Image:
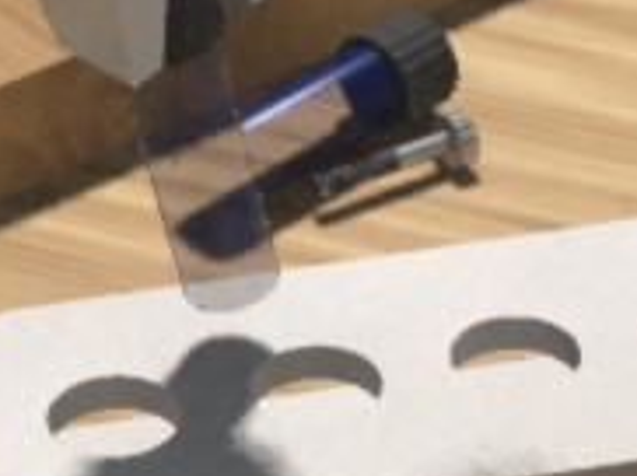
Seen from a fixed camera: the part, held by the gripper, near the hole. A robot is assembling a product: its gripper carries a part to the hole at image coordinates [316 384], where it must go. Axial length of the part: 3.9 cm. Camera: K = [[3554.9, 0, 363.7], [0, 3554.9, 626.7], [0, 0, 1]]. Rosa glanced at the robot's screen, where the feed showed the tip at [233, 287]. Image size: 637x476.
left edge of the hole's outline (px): [249, 386]
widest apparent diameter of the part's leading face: 89 px
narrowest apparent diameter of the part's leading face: 45 px
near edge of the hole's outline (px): [318, 425]
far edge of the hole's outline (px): [314, 345]
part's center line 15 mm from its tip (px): [199, 165]
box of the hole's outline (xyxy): [249, 345, 382, 425]
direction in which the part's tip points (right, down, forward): [0.21, 0.78, 0.59]
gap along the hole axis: 6.7 mm
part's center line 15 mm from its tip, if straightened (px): [228, 167]
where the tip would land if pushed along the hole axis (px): [235, 339]

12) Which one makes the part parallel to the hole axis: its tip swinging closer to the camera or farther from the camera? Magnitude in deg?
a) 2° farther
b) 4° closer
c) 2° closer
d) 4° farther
d

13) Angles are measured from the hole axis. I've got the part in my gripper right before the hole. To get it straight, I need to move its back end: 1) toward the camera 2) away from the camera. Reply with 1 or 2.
1

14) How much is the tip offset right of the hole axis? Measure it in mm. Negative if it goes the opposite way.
-8.3

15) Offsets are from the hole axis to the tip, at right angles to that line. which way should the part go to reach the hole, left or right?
right

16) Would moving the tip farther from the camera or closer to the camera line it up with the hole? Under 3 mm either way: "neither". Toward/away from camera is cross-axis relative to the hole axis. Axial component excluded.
closer

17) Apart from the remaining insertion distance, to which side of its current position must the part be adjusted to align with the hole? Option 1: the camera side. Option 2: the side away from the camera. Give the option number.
1

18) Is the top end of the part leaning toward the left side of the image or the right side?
Left side
